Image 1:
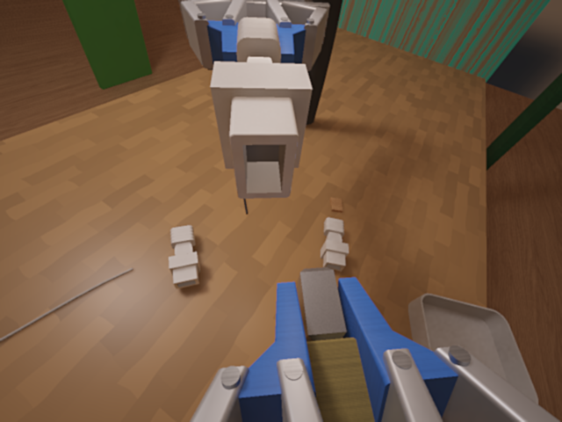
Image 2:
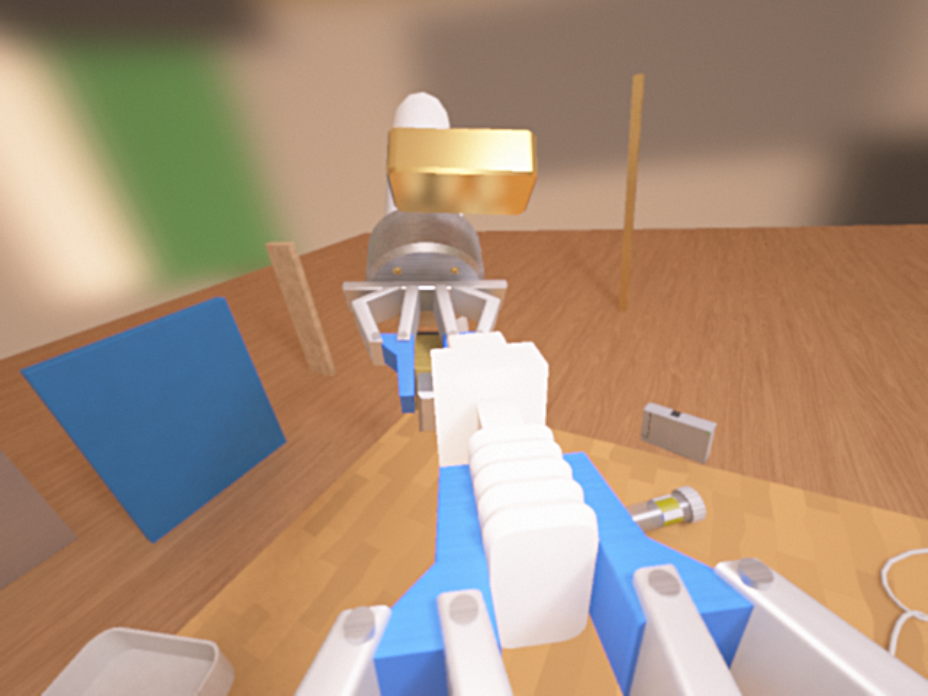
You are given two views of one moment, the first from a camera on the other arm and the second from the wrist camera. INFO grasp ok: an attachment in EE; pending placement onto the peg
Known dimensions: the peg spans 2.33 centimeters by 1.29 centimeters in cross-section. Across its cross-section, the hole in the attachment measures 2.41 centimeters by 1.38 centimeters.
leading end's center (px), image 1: (264, 171)
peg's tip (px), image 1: (312, 276)
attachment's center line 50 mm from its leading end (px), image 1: (260, 94)
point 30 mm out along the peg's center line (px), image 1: (303, 217)
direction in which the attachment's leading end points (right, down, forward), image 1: [0.08, 0.82, -0.56]
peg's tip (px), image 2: (431, 414)
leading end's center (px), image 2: (475, 369)
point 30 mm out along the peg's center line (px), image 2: (433, 452)
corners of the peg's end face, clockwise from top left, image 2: (421, 398), (440, 397), (440, 429), (422, 430)
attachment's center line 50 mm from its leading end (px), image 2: (498, 445)
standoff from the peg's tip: 26.8 mm
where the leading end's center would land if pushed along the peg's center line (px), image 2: (467, 344)
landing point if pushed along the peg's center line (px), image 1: (267, 237)
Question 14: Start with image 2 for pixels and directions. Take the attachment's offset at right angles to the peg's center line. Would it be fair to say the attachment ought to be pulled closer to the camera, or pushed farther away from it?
pushed
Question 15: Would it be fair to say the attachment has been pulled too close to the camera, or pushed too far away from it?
pulled
